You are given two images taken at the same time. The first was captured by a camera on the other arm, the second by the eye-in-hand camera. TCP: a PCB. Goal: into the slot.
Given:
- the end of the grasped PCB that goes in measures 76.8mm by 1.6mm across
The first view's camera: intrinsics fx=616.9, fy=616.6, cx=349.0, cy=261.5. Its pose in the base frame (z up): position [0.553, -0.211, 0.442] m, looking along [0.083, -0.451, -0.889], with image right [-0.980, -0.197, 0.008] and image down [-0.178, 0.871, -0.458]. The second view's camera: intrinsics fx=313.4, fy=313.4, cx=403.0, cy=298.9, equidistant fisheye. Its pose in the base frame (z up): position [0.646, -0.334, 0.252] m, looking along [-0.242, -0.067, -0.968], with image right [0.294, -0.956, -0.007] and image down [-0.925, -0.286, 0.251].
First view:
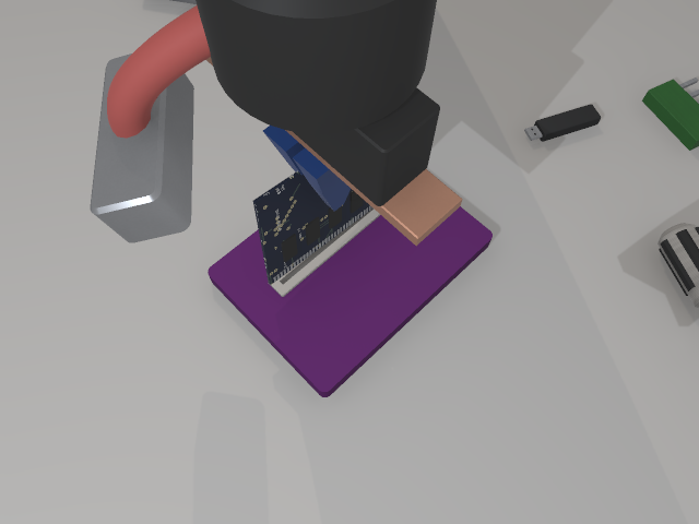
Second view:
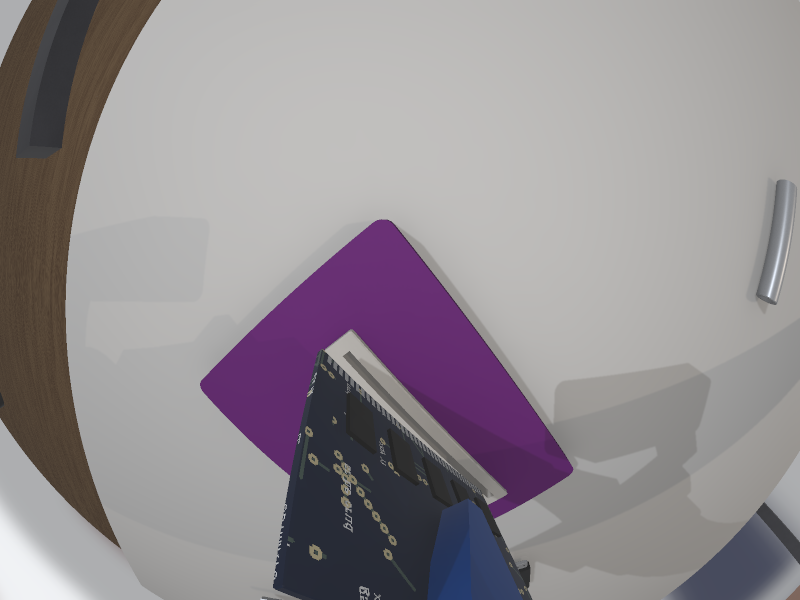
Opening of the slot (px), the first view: [340, 233]
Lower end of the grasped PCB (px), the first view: [330, 238]
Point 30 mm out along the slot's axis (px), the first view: [339, 200]
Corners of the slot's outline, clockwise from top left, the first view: [280, 280], [391, 188], [395, 191], [284, 283]
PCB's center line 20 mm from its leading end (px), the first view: [329, 211]
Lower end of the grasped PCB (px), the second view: [415, 439]
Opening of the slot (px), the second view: [431, 441]
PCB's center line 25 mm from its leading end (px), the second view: [434, 505]
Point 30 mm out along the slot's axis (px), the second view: [438, 518]
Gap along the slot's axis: 5 mm
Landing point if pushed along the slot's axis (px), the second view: [414, 429]
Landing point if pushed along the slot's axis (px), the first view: [330, 243]
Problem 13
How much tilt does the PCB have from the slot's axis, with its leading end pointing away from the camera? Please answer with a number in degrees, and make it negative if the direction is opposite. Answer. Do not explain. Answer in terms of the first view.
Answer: -9
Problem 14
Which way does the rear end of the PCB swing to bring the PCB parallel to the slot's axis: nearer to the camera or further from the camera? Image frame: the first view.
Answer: Nearer
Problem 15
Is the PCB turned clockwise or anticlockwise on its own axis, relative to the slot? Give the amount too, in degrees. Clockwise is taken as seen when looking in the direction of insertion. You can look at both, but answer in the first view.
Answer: 0°
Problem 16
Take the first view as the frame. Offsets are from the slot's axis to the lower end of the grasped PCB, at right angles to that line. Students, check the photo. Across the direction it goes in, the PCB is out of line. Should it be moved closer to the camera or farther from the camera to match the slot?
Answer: Farther
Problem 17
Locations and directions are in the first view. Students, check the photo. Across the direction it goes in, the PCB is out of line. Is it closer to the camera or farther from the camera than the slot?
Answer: Closer
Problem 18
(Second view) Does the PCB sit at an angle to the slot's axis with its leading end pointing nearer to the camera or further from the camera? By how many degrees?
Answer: Nearer, 1°
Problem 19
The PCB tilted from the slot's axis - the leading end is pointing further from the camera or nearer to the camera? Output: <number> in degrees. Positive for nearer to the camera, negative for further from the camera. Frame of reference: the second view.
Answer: 1
